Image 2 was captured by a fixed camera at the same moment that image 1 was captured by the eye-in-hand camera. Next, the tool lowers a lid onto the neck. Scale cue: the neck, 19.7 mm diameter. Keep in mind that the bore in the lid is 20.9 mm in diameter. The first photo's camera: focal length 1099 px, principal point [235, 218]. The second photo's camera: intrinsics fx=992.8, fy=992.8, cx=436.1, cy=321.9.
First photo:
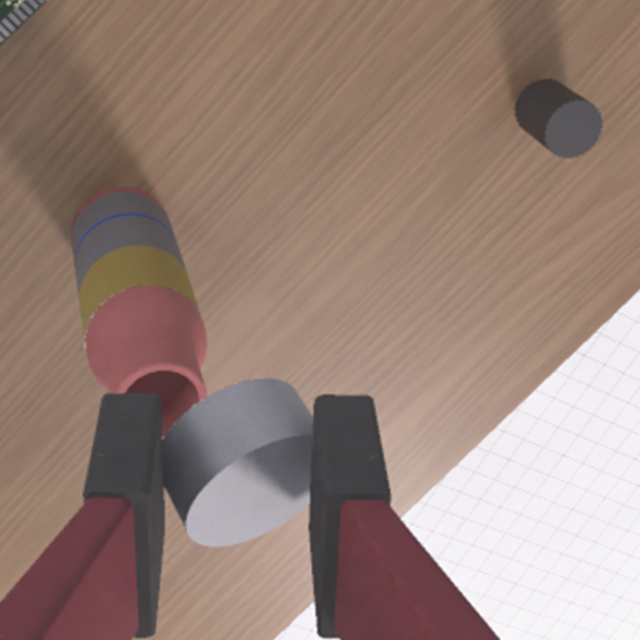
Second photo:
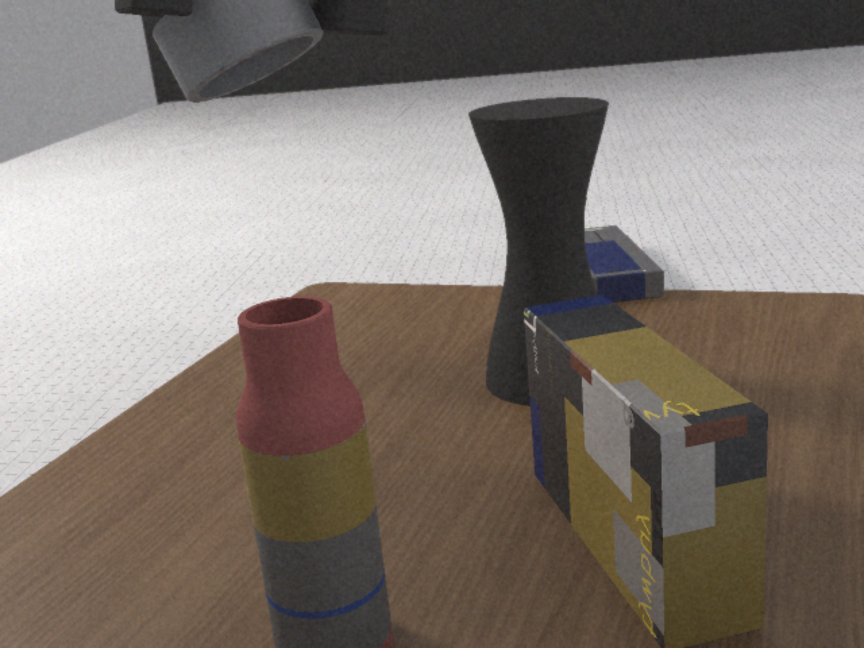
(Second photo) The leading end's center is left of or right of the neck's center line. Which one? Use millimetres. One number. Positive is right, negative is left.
1.5

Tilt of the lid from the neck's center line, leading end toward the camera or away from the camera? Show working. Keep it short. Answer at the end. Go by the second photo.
If it were straight, the lid would be seen about 86° from end-on
It's seen about 100° from end-on
Its rear end leans 100 - 86 = 14° away from the camera, so its leading end points toward the camera
=> toward

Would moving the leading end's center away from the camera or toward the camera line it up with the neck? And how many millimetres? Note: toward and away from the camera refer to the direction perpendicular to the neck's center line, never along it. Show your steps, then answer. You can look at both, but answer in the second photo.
The second photo: leading end at [256, 67], neck at [284, 310]
The first photo: leading end at [228, 433], neck at [160, 403]
Let g be the gap along the axis, d the offset away from the second photo's camera, and s the offset to the right in the second photo
s ≈ 1.5 mm
In the second photo it looks 40.0 mm out along the axis: 0.95 g + 0.31 d = 40.0
In the first photo it looks 6.9 mm out along the axis: 0.57 g + 0.76 d - 0.3 s = 6.9
Solving: g = 51.6 mm, d = -29.0 mm
=> 29.0 mm away
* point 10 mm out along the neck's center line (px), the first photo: [167, 432]
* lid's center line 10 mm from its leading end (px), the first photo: [257, 484]
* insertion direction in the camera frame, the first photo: [-0.19, -0.41, 0.89]
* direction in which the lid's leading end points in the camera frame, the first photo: [-0.44, -0.63, 0.63]
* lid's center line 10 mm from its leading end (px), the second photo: [227, 11]
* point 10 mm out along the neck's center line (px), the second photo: [277, 264]
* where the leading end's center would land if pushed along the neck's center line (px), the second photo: [299, 357]
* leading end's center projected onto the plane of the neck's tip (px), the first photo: [180, 280]

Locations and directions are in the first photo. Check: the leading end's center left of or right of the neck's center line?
right

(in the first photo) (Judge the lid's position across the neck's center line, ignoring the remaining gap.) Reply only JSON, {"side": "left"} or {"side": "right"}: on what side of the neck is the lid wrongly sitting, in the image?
{"side": "right"}
